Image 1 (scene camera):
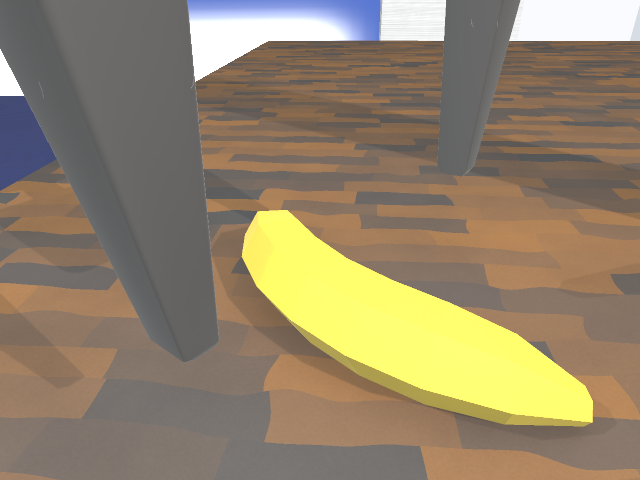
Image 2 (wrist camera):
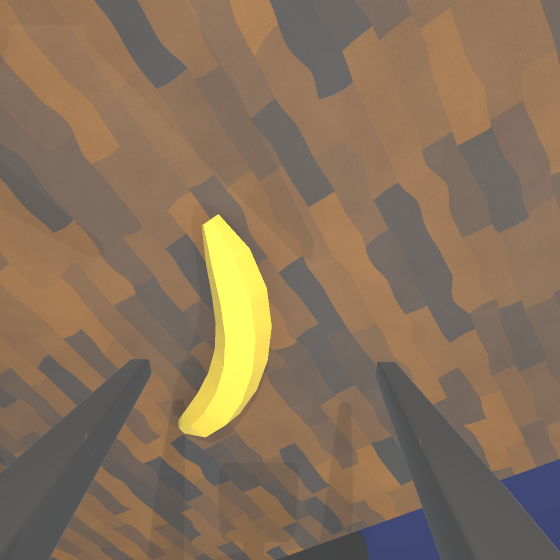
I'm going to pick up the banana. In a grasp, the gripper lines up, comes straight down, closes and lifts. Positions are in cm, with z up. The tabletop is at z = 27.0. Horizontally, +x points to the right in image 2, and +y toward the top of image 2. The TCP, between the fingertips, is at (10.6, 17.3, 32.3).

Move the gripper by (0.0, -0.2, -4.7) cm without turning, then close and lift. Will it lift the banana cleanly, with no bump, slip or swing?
Yes.

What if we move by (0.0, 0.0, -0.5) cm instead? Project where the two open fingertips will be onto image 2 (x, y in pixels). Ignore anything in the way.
(154, 359) and (373, 361)

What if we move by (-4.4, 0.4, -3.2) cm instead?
(90, 320) and (276, 322)

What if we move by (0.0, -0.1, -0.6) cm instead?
(155, 360) and (372, 362)

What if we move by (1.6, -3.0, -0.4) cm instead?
(196, 410) and (400, 413)

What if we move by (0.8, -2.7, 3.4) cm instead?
(145, 485) and (414, 490)

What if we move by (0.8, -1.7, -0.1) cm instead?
(174, 394) and (388, 397)
